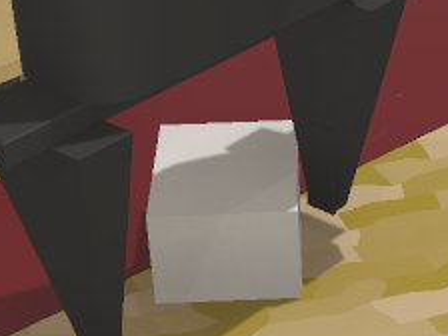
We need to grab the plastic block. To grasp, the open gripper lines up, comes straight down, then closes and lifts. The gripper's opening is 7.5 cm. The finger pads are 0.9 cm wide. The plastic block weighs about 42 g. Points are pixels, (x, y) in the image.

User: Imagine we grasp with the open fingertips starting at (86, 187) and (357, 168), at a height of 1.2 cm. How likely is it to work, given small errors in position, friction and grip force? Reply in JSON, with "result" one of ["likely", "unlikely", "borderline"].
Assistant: {"result": "likely"}
